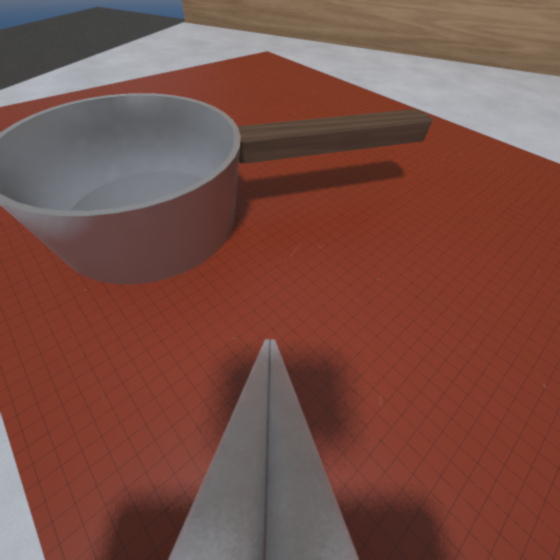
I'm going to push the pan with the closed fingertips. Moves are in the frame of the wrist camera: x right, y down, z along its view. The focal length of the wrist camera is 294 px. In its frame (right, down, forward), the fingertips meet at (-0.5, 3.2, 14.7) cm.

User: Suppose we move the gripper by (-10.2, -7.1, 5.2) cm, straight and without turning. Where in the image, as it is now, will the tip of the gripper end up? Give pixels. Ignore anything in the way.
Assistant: (122, 222)

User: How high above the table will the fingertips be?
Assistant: 0.7 cm

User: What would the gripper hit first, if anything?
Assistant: The pan

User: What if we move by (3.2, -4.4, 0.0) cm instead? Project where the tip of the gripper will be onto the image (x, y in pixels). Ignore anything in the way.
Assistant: (334, 256)

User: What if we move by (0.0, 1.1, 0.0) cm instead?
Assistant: (269, 365)

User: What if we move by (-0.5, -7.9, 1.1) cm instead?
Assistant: (260, 193)

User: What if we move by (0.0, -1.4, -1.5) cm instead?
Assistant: (268, 321)
